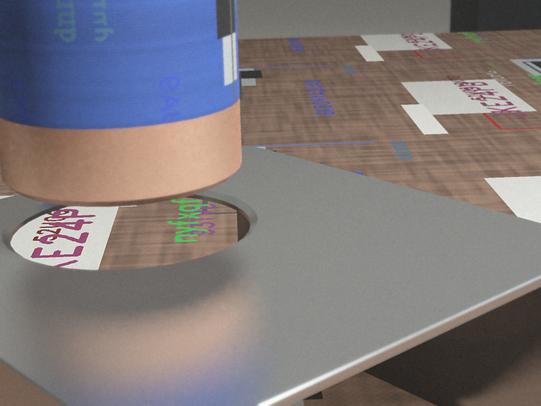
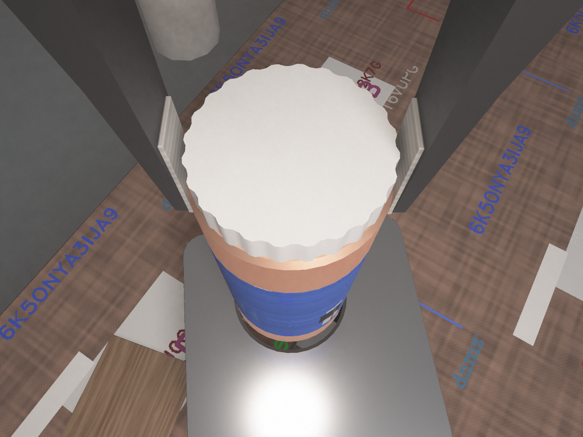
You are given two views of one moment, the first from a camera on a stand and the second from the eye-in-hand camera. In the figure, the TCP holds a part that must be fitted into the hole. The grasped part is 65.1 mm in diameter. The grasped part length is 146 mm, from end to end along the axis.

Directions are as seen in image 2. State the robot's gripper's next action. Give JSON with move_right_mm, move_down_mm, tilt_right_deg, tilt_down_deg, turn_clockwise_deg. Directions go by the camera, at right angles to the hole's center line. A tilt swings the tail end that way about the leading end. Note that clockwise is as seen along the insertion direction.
{"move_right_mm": 0.6, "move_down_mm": 1.3, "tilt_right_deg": 0, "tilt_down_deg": 0, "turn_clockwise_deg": 0}
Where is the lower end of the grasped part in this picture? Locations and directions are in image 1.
x=123, y=172
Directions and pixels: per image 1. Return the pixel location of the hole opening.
x=131, y=222
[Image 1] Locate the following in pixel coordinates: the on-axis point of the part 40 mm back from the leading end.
x=113, y=26
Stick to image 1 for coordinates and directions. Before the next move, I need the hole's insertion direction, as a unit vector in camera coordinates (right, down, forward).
[0.03, 0.95, 0.31]
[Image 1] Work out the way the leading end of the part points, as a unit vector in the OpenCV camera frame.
[0.03, 0.95, 0.31]
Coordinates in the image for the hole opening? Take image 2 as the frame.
x=290, y=294
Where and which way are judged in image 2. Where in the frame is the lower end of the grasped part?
x=289, y=286
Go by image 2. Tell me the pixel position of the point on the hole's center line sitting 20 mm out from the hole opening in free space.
x=290, y=285
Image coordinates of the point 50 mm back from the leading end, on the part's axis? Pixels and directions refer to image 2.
x=289, y=258
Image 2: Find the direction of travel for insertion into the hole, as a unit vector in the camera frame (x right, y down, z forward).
[0.00, 0.41, 0.91]
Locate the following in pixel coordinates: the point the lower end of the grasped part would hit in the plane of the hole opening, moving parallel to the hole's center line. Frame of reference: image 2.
x=289, y=292
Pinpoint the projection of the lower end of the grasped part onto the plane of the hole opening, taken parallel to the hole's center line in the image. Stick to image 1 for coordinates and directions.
x=127, y=222
